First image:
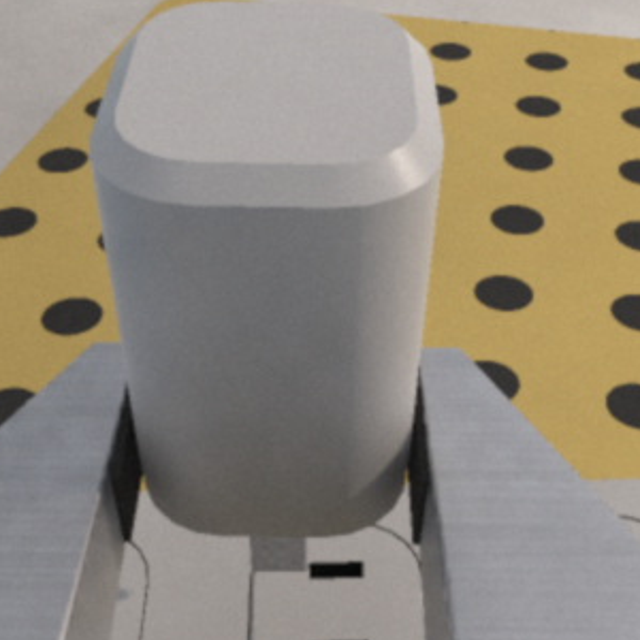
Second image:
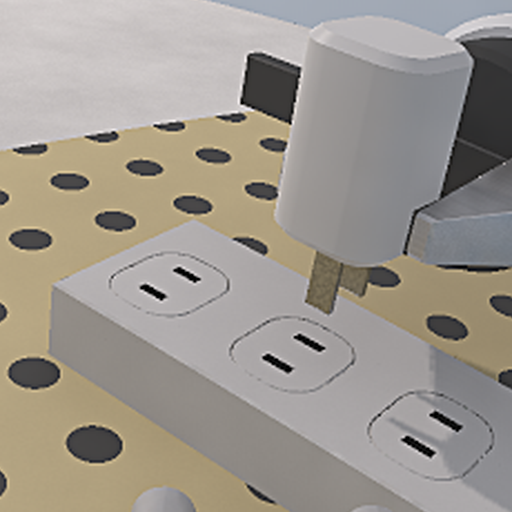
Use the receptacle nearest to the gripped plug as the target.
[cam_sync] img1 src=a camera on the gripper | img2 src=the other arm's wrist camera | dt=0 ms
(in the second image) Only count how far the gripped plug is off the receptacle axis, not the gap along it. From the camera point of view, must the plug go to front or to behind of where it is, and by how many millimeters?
To behind, 3.2 mm

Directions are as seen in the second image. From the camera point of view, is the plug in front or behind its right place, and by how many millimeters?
In front, 3.2 mm

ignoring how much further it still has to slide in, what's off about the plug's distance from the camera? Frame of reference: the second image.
it's too close

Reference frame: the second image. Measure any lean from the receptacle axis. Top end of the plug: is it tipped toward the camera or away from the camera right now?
away

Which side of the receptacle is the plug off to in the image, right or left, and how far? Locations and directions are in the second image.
Right, 6.2 mm

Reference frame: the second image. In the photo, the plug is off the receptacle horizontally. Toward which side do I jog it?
The left side
